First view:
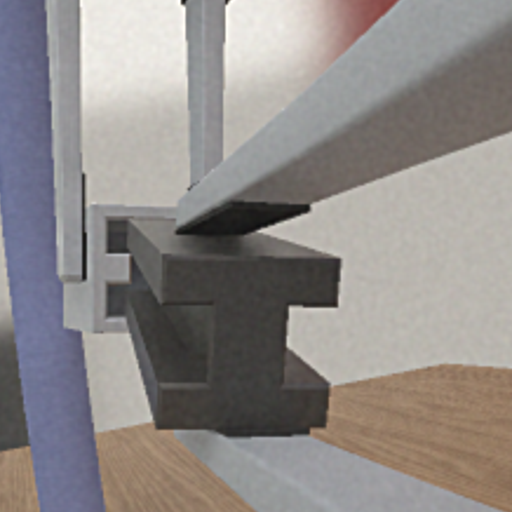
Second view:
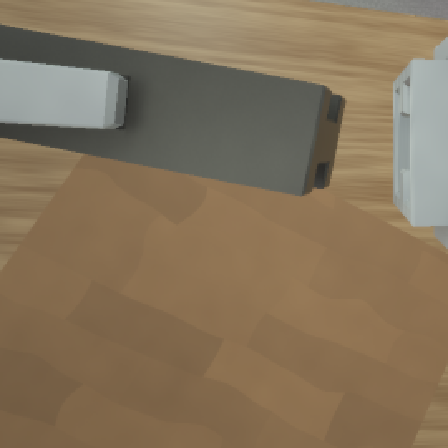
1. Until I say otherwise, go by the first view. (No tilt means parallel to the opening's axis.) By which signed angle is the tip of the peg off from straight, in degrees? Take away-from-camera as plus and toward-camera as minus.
+13°

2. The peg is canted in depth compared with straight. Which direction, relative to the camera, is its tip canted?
Away from the camera

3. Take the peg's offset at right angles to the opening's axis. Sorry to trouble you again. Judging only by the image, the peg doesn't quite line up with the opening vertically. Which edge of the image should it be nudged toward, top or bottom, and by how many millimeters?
Top, 1 mm

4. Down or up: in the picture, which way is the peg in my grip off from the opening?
down

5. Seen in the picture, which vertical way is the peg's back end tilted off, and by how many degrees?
Down, 9°

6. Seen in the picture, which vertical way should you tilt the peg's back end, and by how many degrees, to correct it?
Up, 9°
